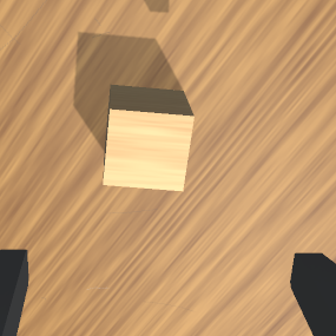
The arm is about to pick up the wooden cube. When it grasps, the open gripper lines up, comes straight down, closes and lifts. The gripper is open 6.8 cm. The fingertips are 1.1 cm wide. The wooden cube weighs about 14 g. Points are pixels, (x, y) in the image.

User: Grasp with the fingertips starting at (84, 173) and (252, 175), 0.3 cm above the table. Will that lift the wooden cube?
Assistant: No
